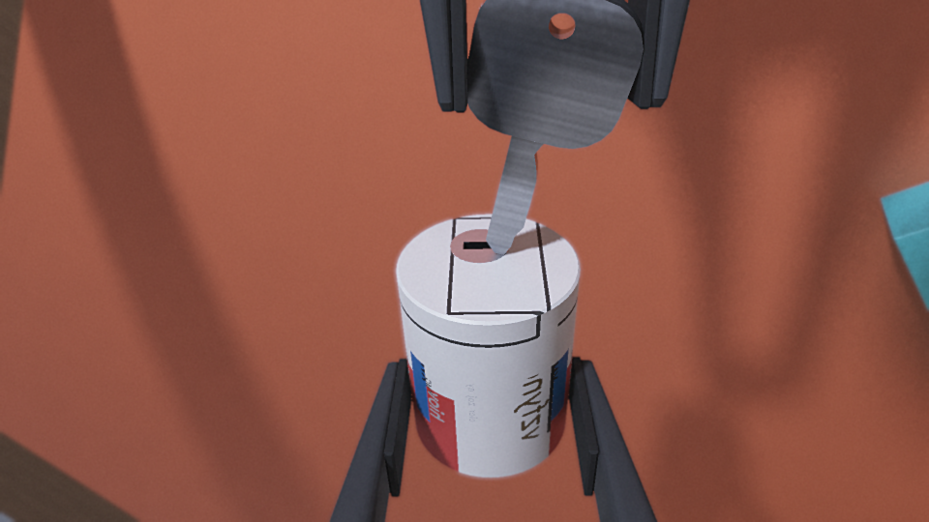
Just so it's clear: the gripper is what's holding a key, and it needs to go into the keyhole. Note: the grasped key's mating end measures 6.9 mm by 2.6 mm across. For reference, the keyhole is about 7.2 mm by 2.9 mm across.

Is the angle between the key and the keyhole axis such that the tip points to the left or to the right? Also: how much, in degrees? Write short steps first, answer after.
Tip at (500, 249)
50 mm back along its center line: (561, 25)
If it were straight, that would be at (499, 1)
The difference has a component of 59.0 px to the right
At about 6.3 px/mm, that's 59.0 / 6.3 = 9.4 mm
Its back end leans asin(9.4 / 50) = 11° that way, so its tip points to the left
So: left, 11°
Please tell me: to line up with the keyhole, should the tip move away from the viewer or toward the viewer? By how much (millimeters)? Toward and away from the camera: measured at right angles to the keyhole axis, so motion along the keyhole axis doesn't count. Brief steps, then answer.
Tip at (500, 249), keyhole at (479, 245)
Gap along the axis ≈ 0.6 mm
Pushed straight in, it lands at (500, 251)
Its miss has a component of 6.6 px toward the viewer
Scale that way ≈ 2.69 px/mm
Offset = 6.6 / 2.69 = 2.5 mm
So: away, 2.5 mm
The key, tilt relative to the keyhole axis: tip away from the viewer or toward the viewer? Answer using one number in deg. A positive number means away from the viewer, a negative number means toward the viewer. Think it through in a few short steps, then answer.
If it were straight, the key would be seen about 55° from end-on
It's seen about 46° from end-on
Its back end leans 55 - 46 = 9° toward the viewer, so its tip points away from the viewer
So: 9
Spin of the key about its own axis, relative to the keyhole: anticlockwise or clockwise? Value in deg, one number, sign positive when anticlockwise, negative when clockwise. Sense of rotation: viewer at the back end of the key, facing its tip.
-10
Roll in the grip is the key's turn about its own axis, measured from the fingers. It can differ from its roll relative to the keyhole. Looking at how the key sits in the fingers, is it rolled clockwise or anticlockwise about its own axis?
clockwise
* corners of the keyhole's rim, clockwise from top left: (463, 242), (496, 241), (496, 249), (463, 249)
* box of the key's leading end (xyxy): [494, 244, 505, 255]
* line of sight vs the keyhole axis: 55°
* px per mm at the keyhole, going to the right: 4.6
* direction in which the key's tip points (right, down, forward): [-0.15, 0.68, 0.72]
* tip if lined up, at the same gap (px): (479, 243)
